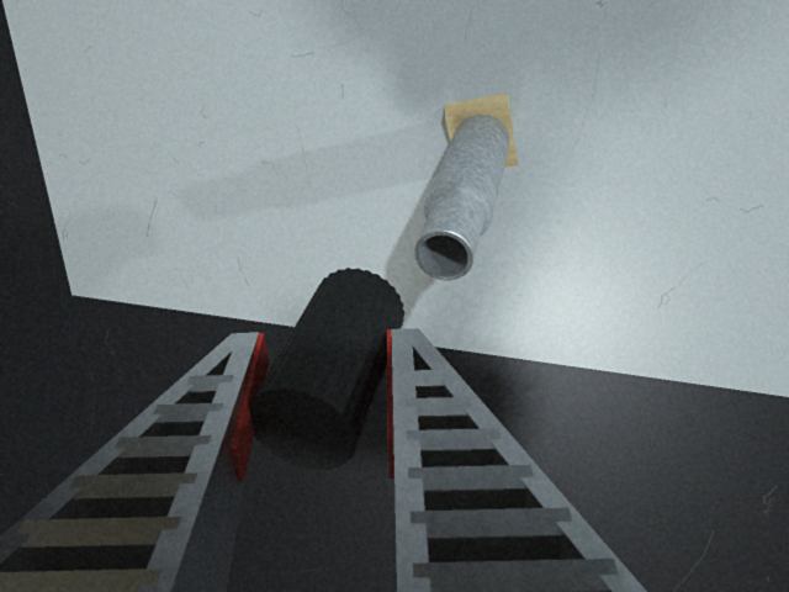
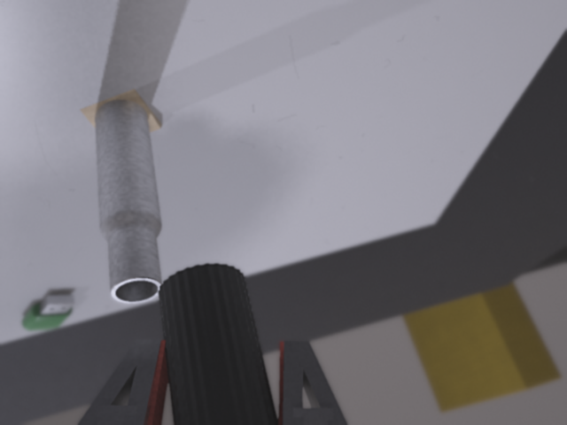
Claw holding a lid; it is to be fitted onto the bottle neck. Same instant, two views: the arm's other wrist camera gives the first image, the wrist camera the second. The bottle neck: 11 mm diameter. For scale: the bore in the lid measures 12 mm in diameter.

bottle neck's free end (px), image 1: [443, 256]
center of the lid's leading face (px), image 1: [360, 306]
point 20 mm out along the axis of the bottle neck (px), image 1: [421, 323]
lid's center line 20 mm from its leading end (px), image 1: [325, 380]
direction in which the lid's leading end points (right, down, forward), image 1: [0.25, -0.56, 0.79]
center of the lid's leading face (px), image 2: [202, 286]
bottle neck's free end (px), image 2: [136, 291]
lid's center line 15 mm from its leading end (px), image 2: [214, 358]
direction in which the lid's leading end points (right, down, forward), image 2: [-0.24, -0.78, 0.58]
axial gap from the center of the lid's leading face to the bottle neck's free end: 7.2 mm
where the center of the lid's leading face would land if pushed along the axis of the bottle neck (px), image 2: [197, 256]
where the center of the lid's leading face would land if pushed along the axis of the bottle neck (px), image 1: [370, 284]
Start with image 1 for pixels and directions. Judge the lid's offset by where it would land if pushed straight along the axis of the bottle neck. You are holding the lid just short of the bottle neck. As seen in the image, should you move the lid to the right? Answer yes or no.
Yes
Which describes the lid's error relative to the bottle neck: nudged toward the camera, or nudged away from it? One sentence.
It's nudged away from the camera.
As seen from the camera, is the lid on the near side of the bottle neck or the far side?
far
